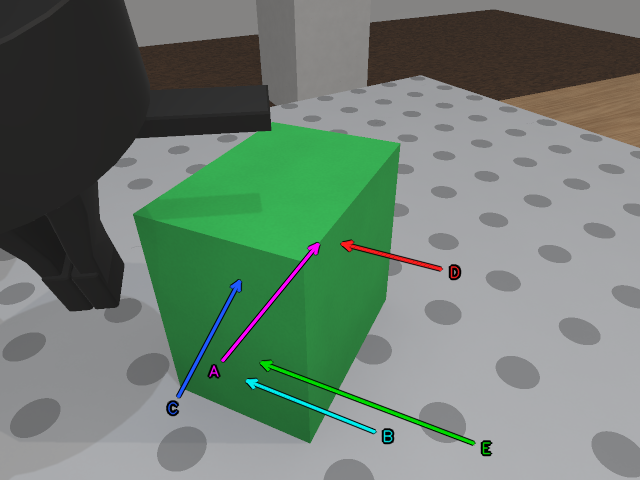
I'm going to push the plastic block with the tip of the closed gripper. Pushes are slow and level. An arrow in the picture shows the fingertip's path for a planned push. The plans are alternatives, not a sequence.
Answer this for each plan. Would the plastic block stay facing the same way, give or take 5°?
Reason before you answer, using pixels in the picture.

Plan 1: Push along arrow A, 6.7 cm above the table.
Center of mass: [289, 266]
Path: [222, 360] to [317, 244]
Looking along the push, its line passes 2.2 cm right of the center of mass.
Pushing on the right turns it counterclockwise.
Answer: No.

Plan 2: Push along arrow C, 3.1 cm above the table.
Center of mass: [289, 266]
Path: [178, 396] to [239, 281]
Looking along the push, its line passes 1.8 cm left of the center of mass.
Pushing on the left turns it clockwise.
Answer: No.
